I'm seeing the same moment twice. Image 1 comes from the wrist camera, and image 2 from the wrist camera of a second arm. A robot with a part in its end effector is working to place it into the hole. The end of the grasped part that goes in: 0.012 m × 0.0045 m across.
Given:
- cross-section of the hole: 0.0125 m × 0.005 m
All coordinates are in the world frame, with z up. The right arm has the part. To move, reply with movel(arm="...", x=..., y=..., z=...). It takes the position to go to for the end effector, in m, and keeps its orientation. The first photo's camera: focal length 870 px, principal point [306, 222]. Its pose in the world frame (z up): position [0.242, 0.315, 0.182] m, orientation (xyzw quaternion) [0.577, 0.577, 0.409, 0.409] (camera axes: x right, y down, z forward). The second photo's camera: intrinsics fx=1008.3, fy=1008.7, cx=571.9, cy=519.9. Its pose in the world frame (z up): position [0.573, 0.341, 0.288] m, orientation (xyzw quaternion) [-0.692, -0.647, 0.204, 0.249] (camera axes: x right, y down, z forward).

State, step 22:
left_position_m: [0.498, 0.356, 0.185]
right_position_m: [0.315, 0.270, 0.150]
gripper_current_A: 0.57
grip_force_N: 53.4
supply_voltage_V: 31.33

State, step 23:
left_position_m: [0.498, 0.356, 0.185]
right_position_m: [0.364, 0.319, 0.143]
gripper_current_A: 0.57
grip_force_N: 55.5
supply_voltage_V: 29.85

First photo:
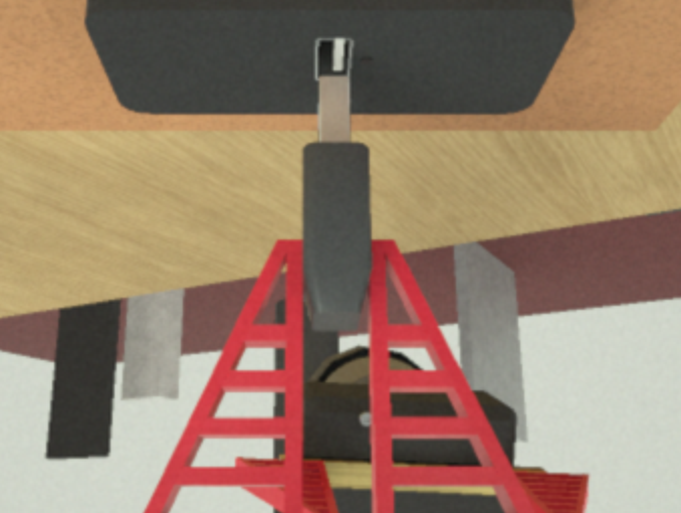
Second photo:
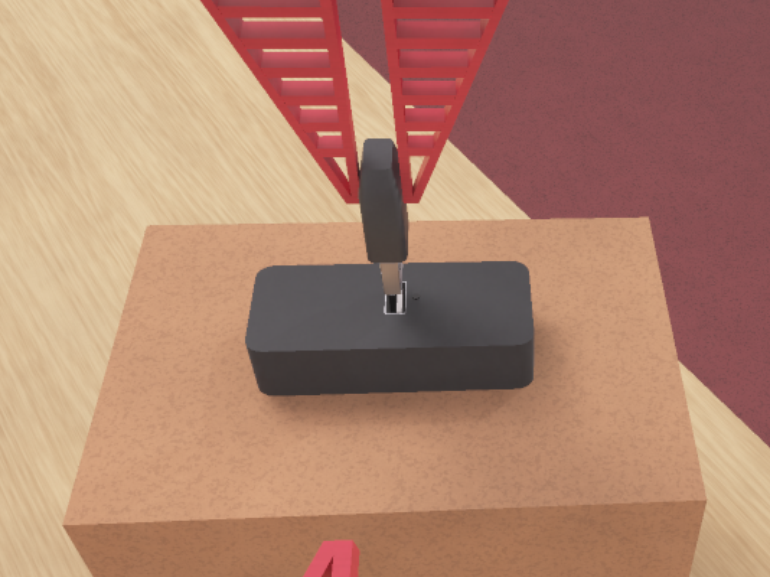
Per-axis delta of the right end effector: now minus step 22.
[0.049, 0.049, -0.007]
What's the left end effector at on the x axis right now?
0.498
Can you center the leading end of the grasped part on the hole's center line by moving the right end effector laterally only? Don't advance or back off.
movel(arm="right", x=0.364, y=0.319, z=0.143)
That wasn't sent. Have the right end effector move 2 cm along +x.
movel(arm="right", x=0.384, y=0.319, z=0.143)
